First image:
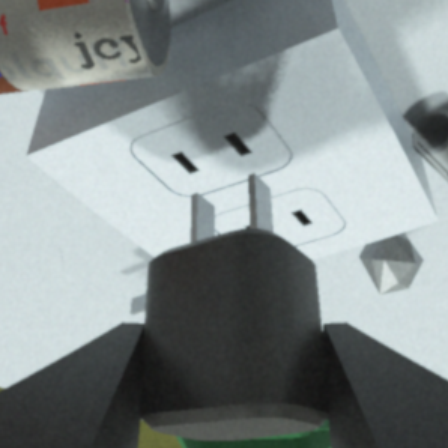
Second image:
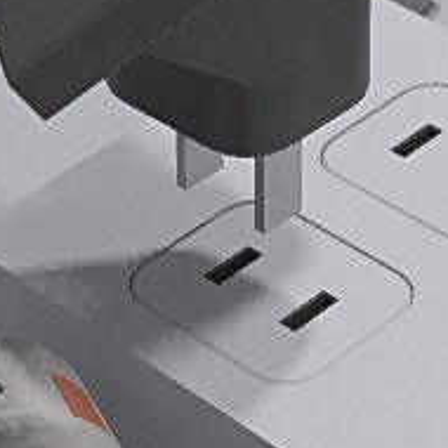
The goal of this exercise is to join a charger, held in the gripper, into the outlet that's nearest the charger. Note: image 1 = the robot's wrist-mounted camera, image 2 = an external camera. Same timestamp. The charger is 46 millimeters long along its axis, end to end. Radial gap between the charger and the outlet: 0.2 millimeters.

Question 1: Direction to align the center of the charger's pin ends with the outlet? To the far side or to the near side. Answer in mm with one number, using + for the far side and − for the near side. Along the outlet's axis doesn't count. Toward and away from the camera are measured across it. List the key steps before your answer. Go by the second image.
The second image: tip at x=239, y=200, outlet at x=270, y=287
The first image: tip at x=230, y=189, outlet at x=211, y=154
Let g be the gap along the axis, d the offset away from the second image's camera, and s the offset to the right in the second image
s ≈ -2.9 mm
In the second image it looks 10.4 mm out along the axis: 0.77 g + 0.64 d = 10.4
In the first image it looks 3.9 mm across the axis (right is positive): 0.99 d - 0.17 s = 3.9
Solving: g = 10.6 mm, d = 3.4 mm
Answer: -3.4

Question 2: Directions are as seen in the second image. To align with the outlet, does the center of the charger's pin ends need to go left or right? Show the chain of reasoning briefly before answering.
Tip at x=239, y=200, outlet at x=270, y=287
Gap along the axis ≈ 10.6 mm
Pushed straight in, it lands at x=245, y=271
Its miss has a component of 24.4 px left
Scale that way ≈ 8.44 px/mm
Offset = 24.4 / 8.44 = 2.9 mm
Answer: right

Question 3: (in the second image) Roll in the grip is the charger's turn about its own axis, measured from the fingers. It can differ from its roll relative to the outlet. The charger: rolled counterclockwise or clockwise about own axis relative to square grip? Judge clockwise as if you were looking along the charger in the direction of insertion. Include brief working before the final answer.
Across its tip, its midline runs from x=195, y=176 to x=283, y=225
Square in the fingers, that would run from x=223, y=166 to x=255, y=235
So it's rolled about 31° counterclockwise
Answer: counterclockwise

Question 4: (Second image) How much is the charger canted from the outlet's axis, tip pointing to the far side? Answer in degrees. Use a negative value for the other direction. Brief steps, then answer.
If it were straight, the charger would be seen about 52° from end-on
It's seen about 54° from end-on
Its tail end leans 54 - 52 = 2° to the far side, so its tip points to the near side
Answer: -2

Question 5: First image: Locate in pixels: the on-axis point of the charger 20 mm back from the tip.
x=232, y=284

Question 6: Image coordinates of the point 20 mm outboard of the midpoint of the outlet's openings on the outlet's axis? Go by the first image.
x=209, y=236

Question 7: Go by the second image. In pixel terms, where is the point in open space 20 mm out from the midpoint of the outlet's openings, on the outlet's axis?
x=260, y=152

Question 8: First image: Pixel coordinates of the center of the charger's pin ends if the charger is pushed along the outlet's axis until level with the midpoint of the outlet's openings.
x=230, y=147
